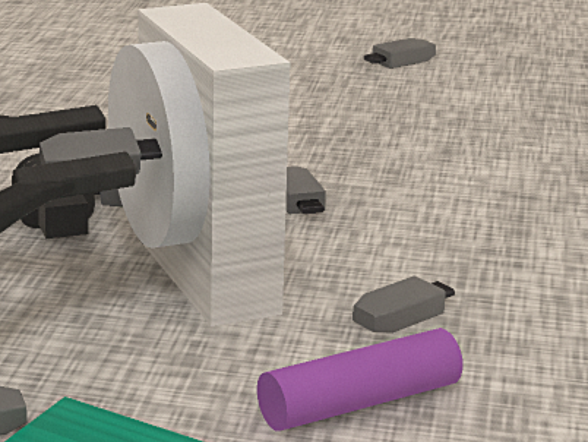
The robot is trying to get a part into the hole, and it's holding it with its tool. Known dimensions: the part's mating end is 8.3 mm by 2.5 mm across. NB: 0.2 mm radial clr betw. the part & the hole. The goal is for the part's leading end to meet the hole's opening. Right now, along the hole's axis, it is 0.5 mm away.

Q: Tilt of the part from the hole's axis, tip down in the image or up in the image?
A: Down
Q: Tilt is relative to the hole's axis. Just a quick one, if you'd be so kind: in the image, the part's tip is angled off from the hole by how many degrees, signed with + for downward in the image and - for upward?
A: +2°
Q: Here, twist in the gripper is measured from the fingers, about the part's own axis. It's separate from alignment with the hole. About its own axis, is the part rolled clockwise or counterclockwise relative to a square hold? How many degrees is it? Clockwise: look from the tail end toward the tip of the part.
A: 0°
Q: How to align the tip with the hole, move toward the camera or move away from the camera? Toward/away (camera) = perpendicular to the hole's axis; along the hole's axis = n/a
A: Away
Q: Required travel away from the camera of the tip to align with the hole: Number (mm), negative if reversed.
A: 5
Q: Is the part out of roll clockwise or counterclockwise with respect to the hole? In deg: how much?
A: 15° clockwise
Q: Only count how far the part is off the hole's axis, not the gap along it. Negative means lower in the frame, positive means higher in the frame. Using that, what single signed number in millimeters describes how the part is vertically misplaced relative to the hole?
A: -8 mm
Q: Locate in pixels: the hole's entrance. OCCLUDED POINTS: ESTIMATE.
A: [151, 121]
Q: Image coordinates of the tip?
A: [158, 148]
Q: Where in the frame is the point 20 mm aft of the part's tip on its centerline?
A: [91, 154]
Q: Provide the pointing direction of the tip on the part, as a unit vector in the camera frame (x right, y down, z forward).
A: [0.97, -0.09, 0.22]
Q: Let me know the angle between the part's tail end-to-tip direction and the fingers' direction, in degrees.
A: 9
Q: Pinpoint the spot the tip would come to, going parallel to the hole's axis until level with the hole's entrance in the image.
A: [160, 148]
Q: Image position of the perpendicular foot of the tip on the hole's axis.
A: [149, 121]
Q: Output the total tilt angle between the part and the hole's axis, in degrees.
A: 6
